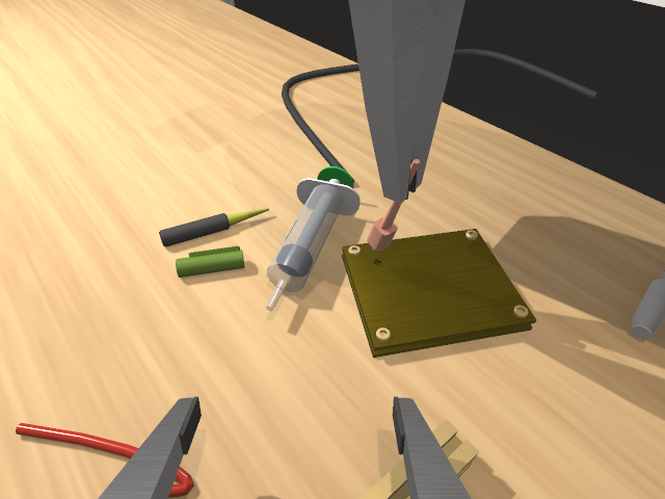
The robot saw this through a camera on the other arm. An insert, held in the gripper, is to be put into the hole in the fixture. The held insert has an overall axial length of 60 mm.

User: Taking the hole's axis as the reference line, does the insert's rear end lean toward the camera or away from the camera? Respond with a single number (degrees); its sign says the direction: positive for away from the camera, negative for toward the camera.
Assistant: -7
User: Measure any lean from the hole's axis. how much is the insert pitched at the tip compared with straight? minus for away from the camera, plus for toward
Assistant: -7°
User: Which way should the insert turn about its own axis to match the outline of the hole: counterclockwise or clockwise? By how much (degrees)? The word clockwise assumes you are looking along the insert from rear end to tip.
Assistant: Can't tell exactly from this view: probably between 52° clockwise and 9° clockwise. A closer look or another angle would help.
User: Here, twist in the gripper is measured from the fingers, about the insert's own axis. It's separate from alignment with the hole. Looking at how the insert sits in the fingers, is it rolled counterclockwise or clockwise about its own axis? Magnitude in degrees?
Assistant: Unclear from this view: probably between 52° clockwise and 8° clockwise. I'd look again from closer, or from another side.
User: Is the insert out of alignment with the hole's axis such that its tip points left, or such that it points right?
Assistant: Left
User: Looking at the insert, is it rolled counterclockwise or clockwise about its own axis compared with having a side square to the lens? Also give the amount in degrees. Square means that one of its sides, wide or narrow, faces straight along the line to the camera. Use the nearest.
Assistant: Unclear from this view: somewhere between 49° clockwise and 6° clockwise. I'd look again from closer, or from another side.
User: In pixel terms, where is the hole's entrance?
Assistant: (377, 262)
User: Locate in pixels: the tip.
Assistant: (374, 248)
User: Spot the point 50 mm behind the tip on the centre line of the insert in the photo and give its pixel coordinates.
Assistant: (408, 178)
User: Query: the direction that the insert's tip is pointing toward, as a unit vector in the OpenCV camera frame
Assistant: [-0.20, 0.58, 0.79]
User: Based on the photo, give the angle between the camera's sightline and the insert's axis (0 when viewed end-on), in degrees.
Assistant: 40°
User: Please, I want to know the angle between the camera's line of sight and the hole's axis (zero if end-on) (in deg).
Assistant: 44°
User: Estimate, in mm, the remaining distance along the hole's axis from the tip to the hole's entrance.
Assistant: 10.1 mm
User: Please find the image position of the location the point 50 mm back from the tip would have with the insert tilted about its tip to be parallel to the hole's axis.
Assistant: (384, 165)
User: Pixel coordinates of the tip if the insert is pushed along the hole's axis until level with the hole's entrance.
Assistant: (373, 262)
